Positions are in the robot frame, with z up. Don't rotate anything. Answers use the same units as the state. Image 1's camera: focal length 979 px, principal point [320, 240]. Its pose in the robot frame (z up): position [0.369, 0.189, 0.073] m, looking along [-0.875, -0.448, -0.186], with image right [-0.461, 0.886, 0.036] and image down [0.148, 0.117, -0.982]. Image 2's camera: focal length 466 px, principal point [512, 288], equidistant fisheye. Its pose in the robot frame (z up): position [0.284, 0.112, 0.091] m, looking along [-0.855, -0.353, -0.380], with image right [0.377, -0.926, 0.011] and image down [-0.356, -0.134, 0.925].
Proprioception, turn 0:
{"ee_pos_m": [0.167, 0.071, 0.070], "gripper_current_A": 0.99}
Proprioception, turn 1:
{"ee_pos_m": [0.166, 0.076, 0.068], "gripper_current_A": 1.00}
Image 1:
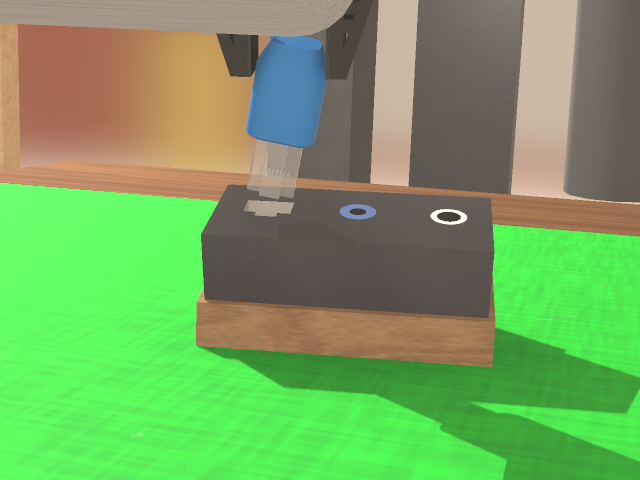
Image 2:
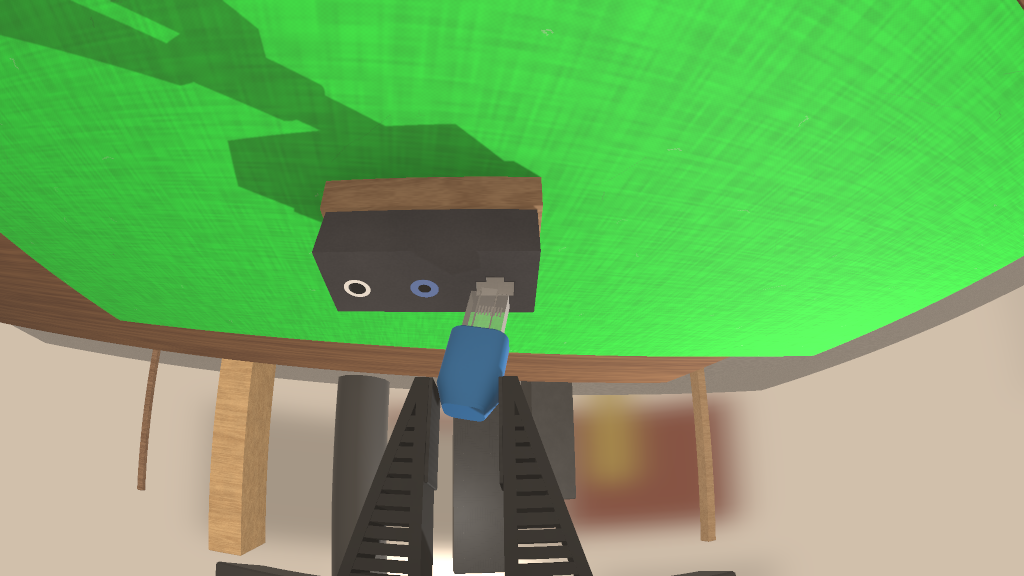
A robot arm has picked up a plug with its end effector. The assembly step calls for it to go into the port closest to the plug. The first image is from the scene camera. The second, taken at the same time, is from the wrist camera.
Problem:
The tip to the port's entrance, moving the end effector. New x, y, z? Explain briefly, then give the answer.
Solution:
Now at [0.166, 0.076, 0.068]
Move by [-0.004, -0.003, -0.005]
x: 0.166 - 0.004 = 0.162
y: 0.076 - 0.003 = 0.073
z: 0.068 - 0.005 = 0.063
=> [0.162, 0.073, 0.063]

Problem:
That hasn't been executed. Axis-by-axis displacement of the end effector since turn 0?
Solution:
[-0.001, 0.005, -0.002]
